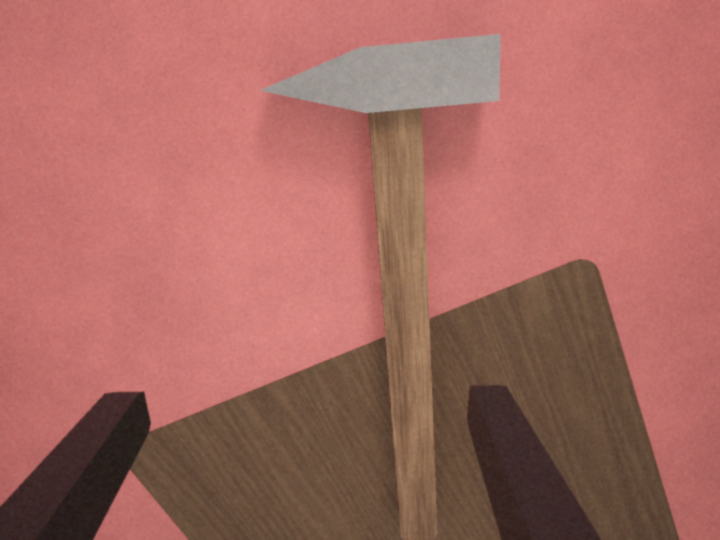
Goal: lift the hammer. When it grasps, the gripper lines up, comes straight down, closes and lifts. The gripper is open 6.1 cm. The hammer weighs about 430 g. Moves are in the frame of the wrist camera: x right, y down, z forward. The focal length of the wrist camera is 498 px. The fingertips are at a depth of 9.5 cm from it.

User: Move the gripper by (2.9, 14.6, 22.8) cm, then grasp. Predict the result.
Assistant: The fingers miss it, and close on air.

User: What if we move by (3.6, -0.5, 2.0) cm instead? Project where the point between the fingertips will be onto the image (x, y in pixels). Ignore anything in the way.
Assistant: (474, 361)

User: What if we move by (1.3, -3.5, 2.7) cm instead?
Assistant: (372, 232)

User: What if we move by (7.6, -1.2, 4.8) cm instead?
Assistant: (589, 318)

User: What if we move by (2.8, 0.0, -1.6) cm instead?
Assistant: (471, 431)

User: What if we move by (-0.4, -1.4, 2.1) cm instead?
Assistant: (298, 319)

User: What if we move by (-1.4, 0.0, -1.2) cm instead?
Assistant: (214, 424)
